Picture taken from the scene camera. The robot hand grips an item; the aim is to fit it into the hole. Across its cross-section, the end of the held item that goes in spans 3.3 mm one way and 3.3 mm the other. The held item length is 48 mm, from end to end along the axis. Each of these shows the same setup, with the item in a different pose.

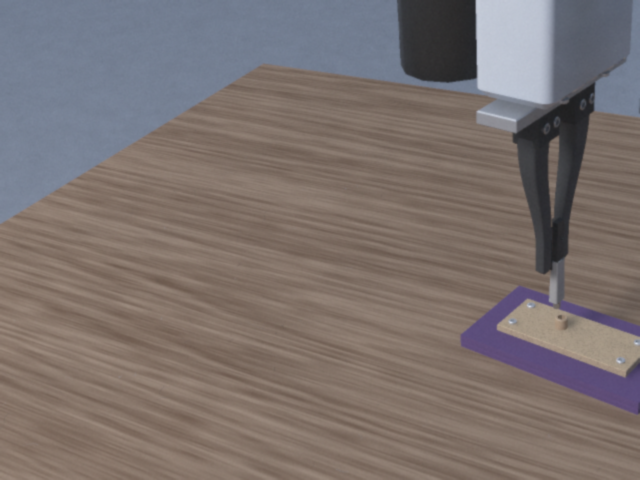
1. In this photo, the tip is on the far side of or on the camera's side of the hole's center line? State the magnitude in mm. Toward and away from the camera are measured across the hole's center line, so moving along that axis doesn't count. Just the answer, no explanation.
1 mm to the camera's side

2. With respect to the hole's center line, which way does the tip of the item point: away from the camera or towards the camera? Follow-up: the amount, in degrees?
0°

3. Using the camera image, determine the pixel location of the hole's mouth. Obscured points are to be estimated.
[561, 317]

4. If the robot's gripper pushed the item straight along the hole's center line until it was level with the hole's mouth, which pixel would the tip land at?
[556, 318]

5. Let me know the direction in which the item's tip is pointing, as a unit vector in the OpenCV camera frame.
[0.09, 0.87, 0.49]

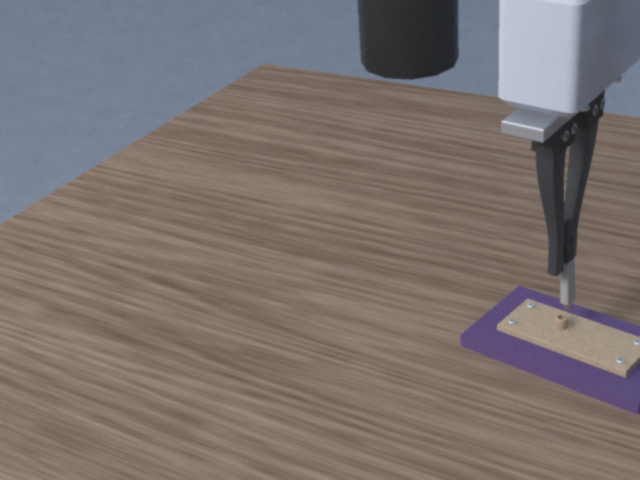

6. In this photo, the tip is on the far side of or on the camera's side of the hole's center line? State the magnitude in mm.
7 mm to the far side

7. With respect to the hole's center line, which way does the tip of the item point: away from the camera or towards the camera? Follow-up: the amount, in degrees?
2° towards

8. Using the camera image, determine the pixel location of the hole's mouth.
[561, 317]

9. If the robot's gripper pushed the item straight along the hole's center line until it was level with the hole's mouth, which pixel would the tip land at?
[568, 309]

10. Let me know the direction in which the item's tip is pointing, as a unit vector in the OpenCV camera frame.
[0.11, 0.88, 0.46]

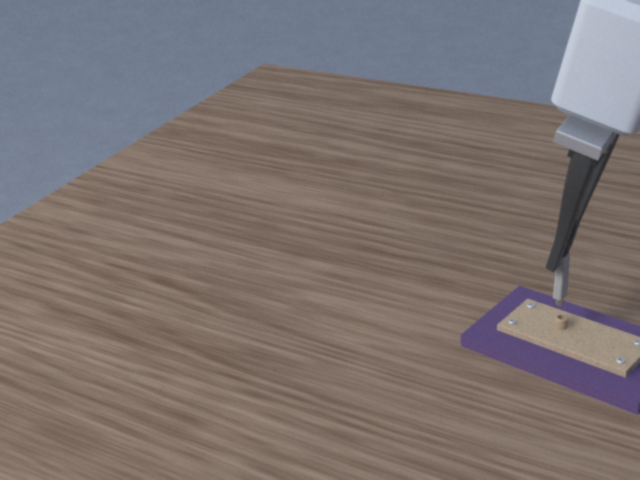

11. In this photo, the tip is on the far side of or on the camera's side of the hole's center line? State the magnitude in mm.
1 mm to the far side

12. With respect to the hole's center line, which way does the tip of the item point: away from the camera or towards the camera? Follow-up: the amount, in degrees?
6° towards

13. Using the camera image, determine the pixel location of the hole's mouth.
[561, 317]

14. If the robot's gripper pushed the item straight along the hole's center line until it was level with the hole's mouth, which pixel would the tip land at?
[559, 315]

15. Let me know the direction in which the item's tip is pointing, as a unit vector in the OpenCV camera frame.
[0.02, 0.91, 0.42]

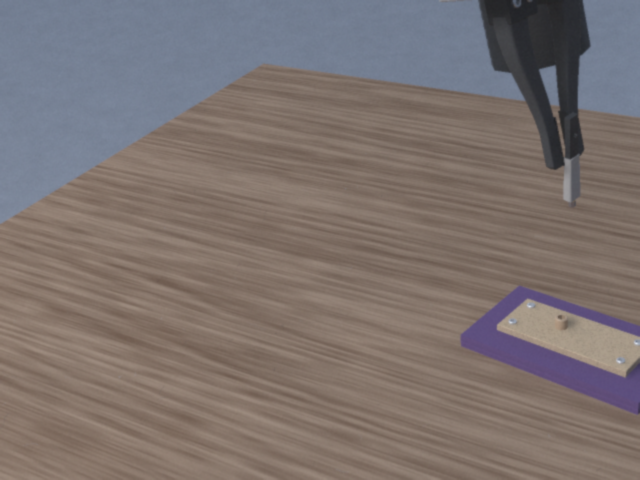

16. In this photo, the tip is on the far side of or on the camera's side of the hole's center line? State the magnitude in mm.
7 mm to the far side

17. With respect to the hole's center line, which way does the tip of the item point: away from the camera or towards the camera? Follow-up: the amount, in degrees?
7° away

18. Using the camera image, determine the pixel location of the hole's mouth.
[561, 317]

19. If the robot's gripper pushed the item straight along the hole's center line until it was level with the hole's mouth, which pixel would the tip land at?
[569, 309]

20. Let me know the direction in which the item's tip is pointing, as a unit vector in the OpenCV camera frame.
[0.14, 0.80, 0.58]

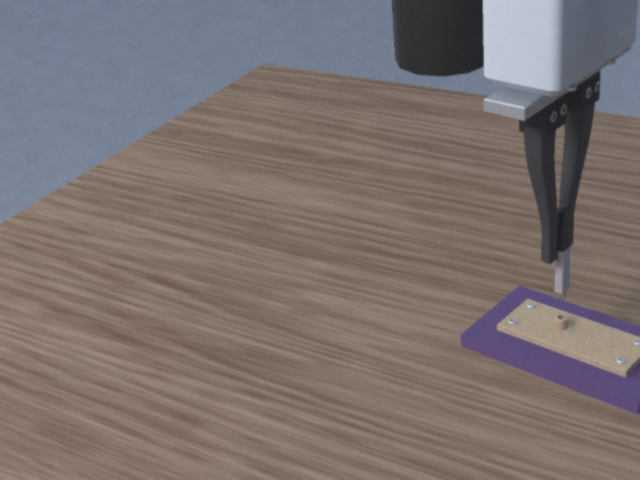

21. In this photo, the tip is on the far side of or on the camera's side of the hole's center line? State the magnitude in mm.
0 mm

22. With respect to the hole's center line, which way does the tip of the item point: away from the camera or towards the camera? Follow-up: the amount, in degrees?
0°

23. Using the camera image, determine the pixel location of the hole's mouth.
[561, 317]

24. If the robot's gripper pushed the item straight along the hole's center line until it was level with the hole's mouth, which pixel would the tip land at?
[561, 317]

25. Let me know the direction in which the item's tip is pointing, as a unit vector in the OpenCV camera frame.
[0.09, 0.87, 0.49]

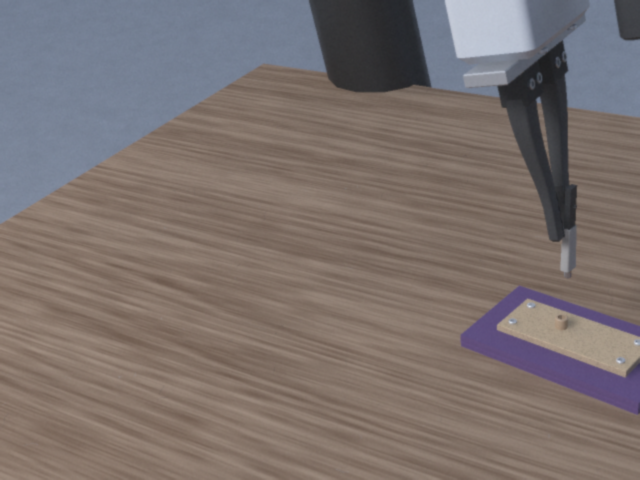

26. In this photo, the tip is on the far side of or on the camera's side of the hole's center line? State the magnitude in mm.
4 mm to the far side

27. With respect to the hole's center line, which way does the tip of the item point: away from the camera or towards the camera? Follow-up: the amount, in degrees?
1° towards

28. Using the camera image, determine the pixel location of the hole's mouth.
[561, 317]

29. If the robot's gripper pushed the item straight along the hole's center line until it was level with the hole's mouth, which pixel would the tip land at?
[566, 312]

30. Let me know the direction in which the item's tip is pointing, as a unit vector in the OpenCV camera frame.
[0.07, 0.87, 0.48]

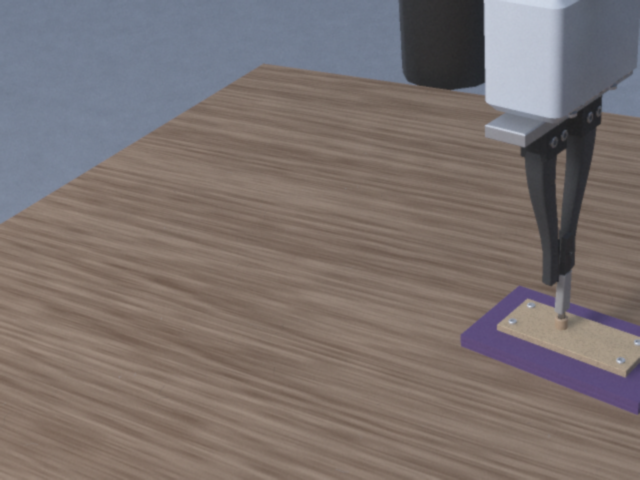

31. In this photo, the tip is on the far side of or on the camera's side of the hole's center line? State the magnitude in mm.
0 mm

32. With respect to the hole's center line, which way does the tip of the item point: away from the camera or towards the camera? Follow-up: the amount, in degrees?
5° away

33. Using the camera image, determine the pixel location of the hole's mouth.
[561, 317]

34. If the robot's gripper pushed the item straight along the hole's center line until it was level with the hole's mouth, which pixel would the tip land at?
[561, 317]

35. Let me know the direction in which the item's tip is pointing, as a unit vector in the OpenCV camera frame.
[0.07, 0.82, 0.57]
